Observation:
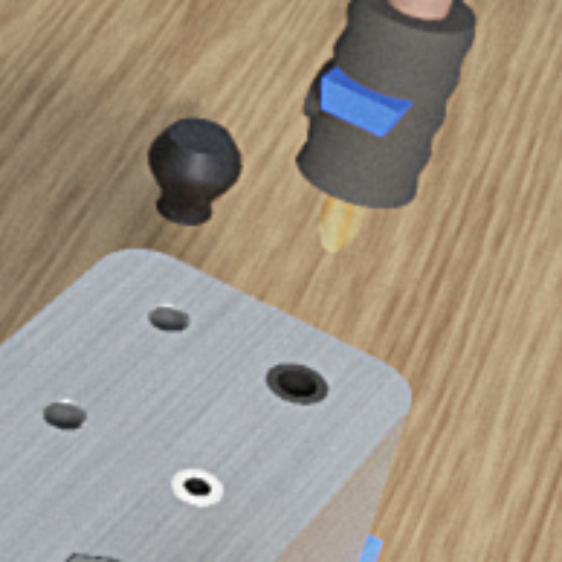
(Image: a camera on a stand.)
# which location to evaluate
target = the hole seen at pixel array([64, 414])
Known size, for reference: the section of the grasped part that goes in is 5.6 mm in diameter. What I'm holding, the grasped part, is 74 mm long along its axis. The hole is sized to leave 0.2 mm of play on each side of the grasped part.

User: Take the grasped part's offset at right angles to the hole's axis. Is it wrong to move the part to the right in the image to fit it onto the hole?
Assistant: Yes

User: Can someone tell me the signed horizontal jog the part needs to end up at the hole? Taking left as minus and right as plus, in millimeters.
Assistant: -29.6 mm

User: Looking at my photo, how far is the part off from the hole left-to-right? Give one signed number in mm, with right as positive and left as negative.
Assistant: +29.6 mm

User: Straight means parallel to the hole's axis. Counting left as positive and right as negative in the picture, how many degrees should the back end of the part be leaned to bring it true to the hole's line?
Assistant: 4°

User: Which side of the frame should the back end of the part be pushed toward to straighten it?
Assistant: Left

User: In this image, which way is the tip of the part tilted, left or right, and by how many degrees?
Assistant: Left, 4 degrees

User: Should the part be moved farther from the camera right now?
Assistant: No

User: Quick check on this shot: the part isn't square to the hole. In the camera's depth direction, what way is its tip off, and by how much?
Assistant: Toward the camera, 5°
